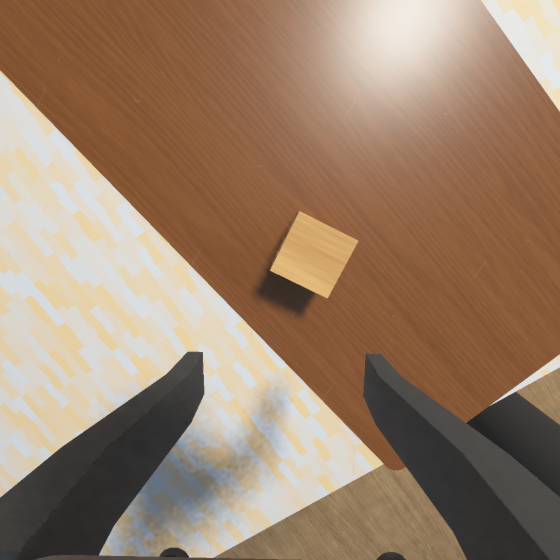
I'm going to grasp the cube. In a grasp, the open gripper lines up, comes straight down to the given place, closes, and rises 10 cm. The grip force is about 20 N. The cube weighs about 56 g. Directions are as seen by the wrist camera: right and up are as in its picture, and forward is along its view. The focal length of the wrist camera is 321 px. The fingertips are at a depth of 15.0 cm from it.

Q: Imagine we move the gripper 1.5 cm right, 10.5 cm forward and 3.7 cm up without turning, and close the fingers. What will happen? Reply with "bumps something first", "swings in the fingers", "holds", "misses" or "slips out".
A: slips out

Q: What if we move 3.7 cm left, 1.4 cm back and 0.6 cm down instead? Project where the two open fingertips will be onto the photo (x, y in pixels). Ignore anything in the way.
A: (108, 396) and (284, 398)

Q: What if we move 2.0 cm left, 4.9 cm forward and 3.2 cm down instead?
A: (189, 402) and (310, 403)

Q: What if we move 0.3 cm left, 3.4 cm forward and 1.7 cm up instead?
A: (211, 326) and (342, 327)

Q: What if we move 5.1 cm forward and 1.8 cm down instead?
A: (223, 377) and (342, 379)

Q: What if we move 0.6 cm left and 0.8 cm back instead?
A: (186, 378) and (356, 380)

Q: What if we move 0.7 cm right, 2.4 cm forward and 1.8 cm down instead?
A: (226, 393) and (365, 395)

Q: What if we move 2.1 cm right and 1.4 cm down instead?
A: (249, 402) and (410, 405)

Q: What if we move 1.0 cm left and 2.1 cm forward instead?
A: (194, 361) and (335, 363)
